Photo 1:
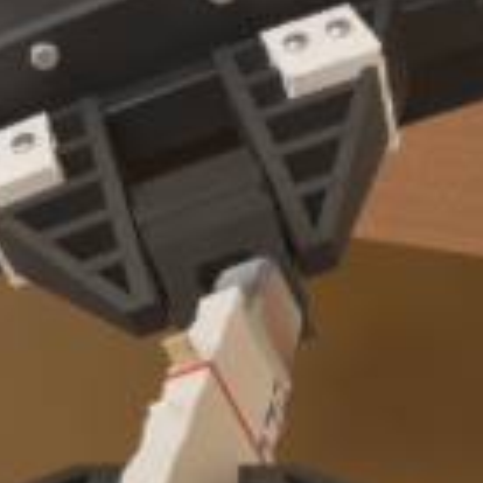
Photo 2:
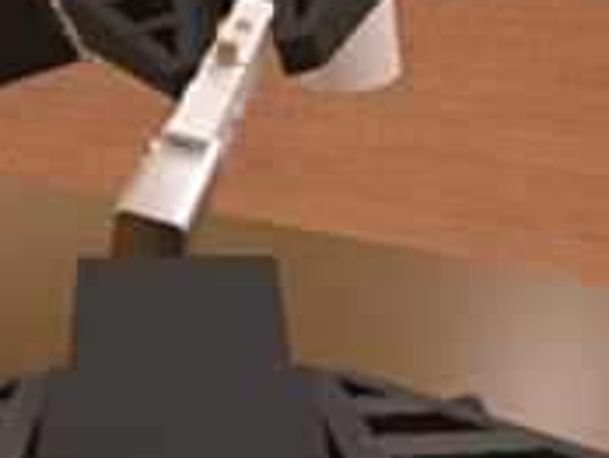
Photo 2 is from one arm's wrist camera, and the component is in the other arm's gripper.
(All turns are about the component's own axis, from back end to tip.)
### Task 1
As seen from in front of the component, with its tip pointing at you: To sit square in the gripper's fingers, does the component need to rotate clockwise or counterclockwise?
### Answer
counterclockwise
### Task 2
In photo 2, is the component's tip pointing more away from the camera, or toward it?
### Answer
toward
